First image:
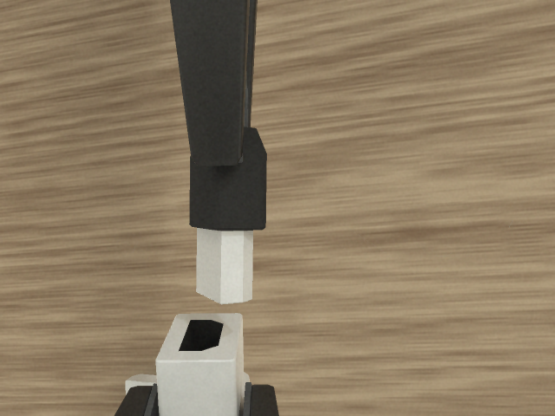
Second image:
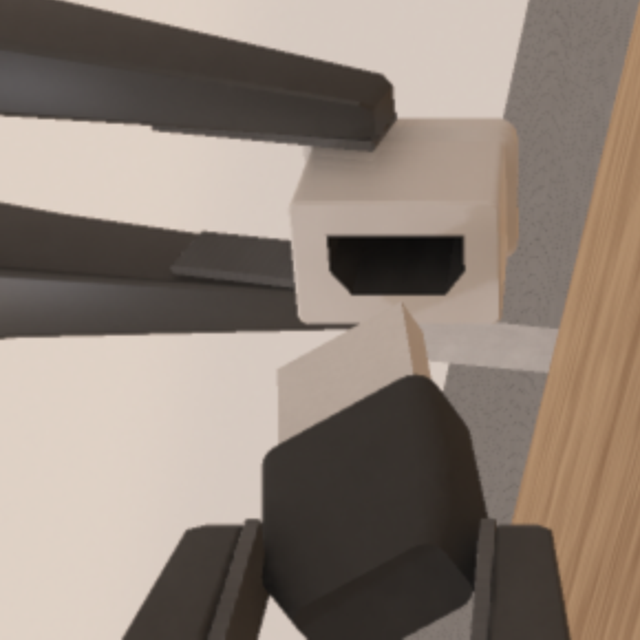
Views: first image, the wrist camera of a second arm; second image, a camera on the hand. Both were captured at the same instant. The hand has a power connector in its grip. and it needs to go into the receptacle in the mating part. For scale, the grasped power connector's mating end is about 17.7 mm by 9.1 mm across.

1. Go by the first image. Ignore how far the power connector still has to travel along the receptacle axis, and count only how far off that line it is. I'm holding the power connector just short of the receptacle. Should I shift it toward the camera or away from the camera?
I should shift it away from the camera.

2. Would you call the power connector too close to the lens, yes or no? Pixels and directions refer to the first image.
Yes

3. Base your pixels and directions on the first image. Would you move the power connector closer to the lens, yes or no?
No

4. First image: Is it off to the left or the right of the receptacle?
right

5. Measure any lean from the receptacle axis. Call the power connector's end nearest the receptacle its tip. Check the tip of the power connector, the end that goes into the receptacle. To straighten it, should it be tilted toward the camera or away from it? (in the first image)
Away from it

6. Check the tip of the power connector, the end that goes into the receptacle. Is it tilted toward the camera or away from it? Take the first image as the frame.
Toward the camera

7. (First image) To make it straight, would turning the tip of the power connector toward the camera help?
No

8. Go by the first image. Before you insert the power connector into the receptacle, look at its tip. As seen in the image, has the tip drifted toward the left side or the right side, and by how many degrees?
The left side, 3 degrees

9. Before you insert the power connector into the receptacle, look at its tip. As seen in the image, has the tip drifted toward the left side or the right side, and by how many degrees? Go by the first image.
The left side, 3 degrees
